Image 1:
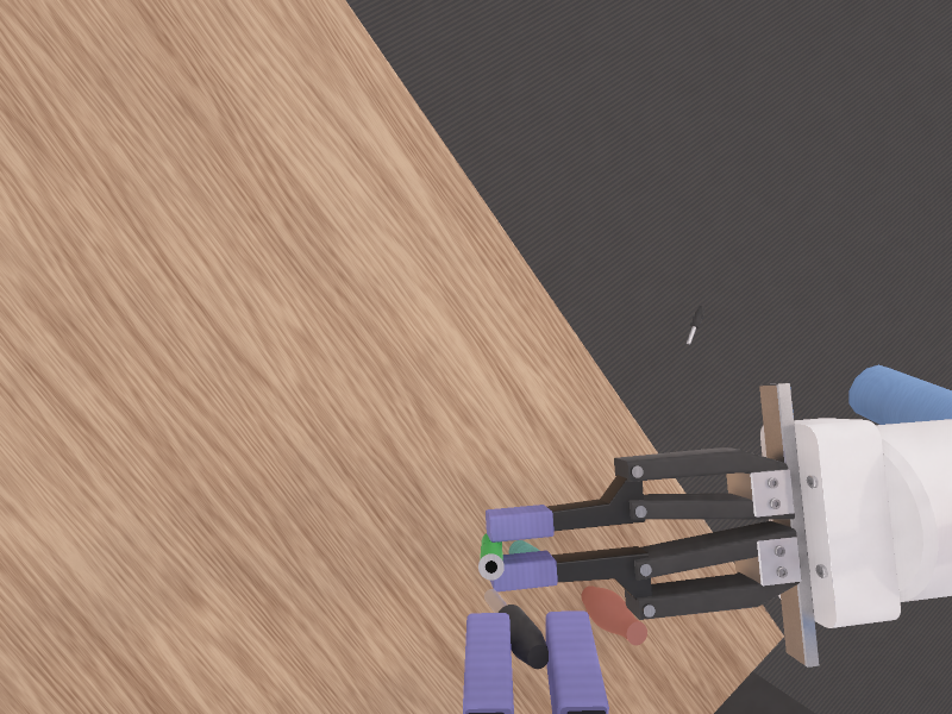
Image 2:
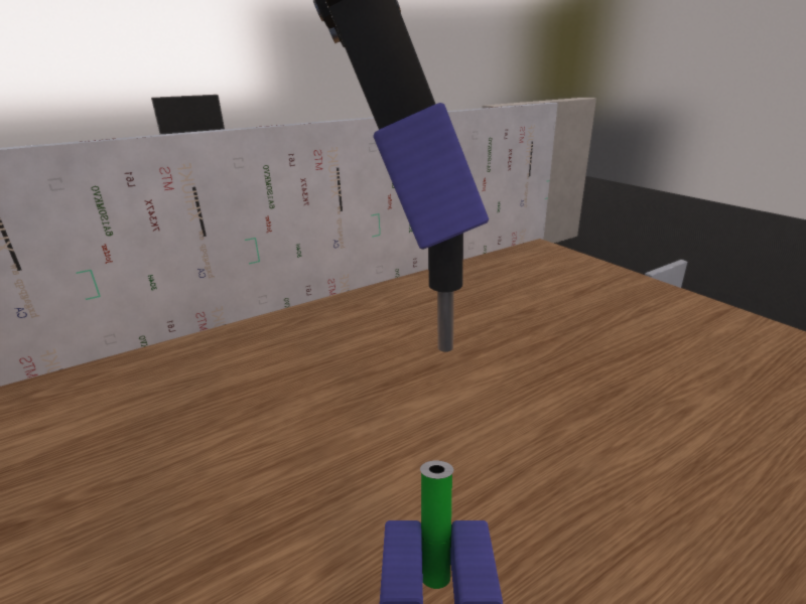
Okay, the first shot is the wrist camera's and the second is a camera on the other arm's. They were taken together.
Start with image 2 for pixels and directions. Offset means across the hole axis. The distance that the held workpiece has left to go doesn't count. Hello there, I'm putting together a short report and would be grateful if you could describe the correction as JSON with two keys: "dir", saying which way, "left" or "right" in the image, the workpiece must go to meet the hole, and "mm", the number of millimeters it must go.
{"dir": "left", "mm": 1.9}
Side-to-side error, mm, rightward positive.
1.9 mm
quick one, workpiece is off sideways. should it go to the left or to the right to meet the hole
to the left
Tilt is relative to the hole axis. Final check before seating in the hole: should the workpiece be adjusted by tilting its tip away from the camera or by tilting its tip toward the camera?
It should be adjusted by tilting its tip 16° toward the camera.
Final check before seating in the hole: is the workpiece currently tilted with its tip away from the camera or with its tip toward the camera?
It is tilted with its tip 16° away from the camera.
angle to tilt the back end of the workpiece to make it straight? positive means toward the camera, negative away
-16°
